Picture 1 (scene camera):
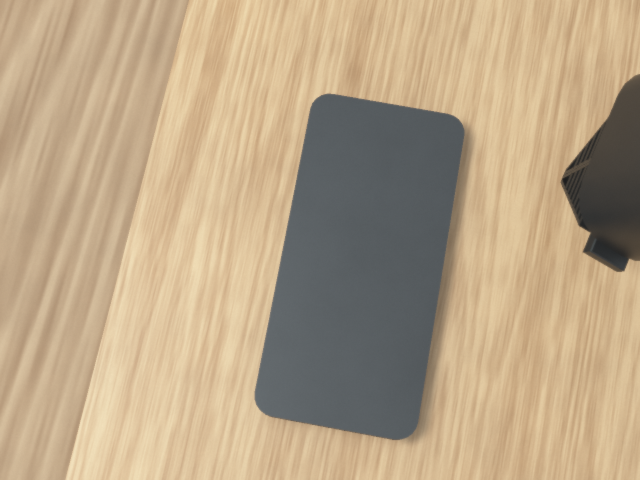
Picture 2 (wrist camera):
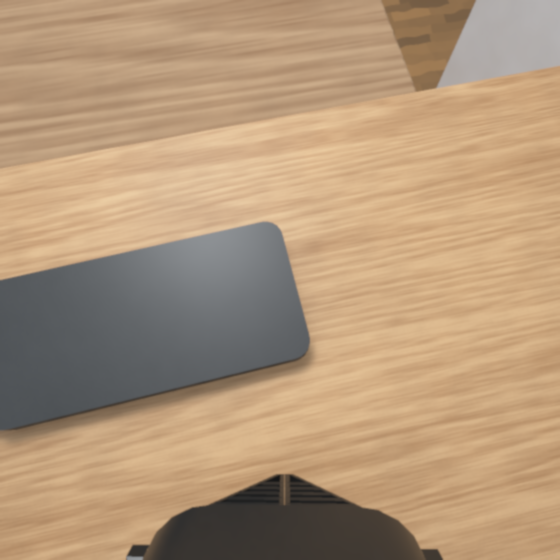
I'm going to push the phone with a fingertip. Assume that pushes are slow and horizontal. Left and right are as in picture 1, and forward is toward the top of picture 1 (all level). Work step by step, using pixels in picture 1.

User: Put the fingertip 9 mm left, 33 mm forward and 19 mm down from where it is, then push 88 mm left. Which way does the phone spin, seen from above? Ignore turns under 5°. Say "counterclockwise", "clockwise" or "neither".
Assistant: Center of mass: (361, 262)
Path: (540, 125) to (358, 126)
Looking along the push, its line passes 67 mm right of the center of mass.
Pushing on the right turns it counterclockwise.
Answer: counterclockwise
